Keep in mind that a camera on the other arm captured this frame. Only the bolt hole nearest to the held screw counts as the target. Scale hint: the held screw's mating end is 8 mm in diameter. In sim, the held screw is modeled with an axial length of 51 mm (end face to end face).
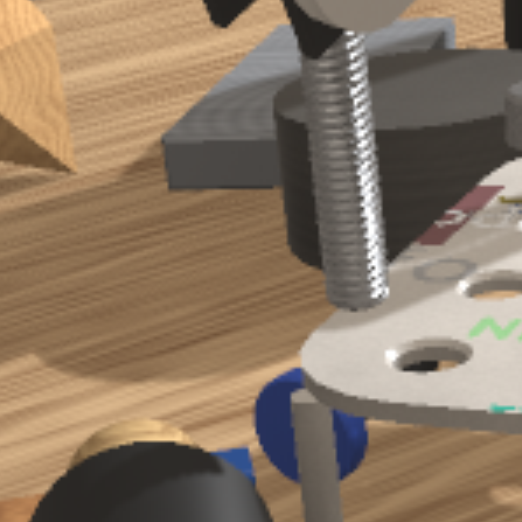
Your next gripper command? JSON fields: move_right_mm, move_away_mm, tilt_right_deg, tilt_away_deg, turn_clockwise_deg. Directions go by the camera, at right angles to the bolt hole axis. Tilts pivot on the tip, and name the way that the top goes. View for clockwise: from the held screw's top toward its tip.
{"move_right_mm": 8.1, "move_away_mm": 2.8, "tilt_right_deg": 0, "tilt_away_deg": 12, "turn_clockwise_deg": 0}
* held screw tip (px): [358, 294]
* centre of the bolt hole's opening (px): [429, 354]
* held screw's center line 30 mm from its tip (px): [335, 76]
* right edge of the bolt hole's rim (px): [466, 351]
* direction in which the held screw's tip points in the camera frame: [0.12, 0.82, 0.56]
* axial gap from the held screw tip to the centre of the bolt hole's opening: 1.00 cm
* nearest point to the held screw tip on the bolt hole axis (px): [422, 280]
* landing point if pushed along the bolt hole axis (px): [365, 369]
